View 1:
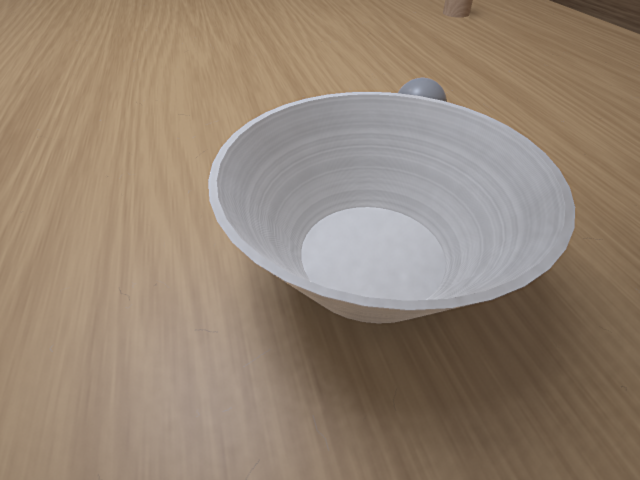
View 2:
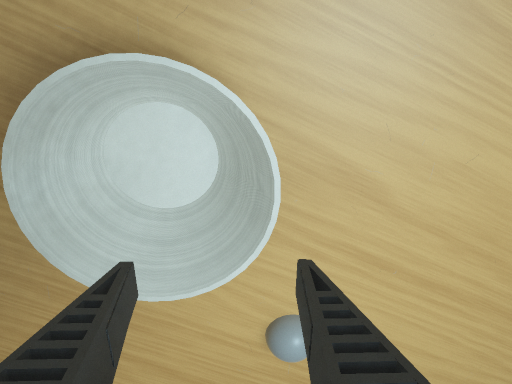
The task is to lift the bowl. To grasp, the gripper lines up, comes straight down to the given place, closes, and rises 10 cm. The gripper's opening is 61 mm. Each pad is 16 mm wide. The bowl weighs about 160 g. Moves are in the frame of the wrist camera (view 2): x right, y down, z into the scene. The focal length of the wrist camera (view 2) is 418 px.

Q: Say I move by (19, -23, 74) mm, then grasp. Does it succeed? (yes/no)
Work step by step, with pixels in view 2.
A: Open fingertips: (207, 210) and (317, 209)
Their height above the table: 68 mm
Way in: clear.
Between the pads: nothing. They close 8 mm short of it.
Answer: no

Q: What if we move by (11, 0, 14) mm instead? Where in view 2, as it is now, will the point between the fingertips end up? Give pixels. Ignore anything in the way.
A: (246, 270)

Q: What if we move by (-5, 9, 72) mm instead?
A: (219, 268)

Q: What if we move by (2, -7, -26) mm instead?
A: (216, 271)

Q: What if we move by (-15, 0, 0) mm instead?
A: (176, 277)

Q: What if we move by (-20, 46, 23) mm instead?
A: (175, 372)

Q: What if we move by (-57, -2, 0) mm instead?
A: (68, 271)

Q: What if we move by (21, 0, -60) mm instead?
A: (280, 329)

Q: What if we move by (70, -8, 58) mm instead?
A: (362, 240)
